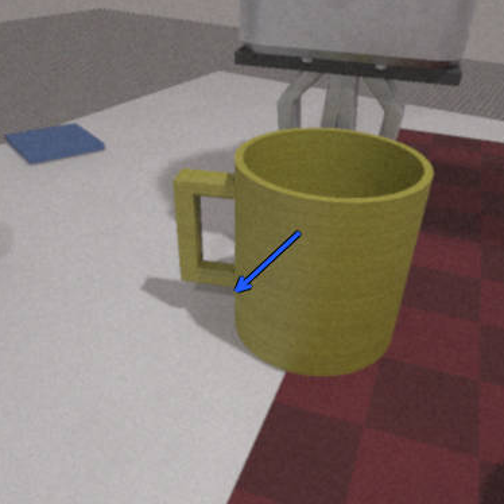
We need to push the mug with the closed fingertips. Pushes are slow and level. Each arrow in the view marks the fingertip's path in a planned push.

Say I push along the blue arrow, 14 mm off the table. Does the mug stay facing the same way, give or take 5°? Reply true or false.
false
